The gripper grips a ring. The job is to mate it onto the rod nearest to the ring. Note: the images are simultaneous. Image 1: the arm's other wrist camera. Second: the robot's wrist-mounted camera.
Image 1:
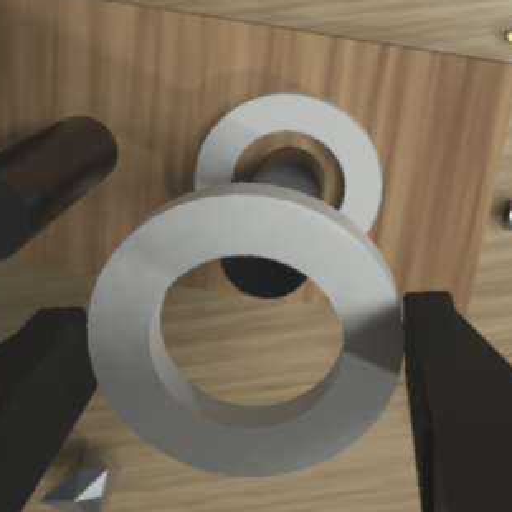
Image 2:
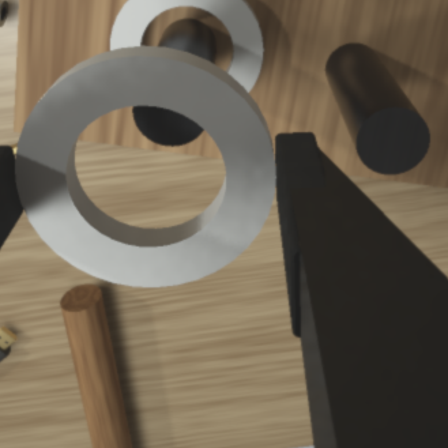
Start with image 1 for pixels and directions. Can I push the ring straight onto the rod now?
Yes. It's lined up and straight, so push it straight on.
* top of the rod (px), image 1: [266, 256]
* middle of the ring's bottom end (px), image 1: [252, 325]
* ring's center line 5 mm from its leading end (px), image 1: [248, 340]
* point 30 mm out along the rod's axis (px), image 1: [245, 323]
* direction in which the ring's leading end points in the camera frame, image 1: [-0.02, -0.29, 0.96]
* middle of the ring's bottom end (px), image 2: [151, 163]
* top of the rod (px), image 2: [171, 111]
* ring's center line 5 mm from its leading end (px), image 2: [147, 175]
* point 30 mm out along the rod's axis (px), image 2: [155, 170]
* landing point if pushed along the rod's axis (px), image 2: [166, 108]
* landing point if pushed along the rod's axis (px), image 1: [271, 260]

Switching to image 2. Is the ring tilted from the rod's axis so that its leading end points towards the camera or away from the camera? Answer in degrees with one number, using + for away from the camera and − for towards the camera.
0

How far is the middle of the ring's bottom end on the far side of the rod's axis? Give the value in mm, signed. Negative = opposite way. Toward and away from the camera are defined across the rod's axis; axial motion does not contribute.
-0.7

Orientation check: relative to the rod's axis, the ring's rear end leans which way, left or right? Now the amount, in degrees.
0°
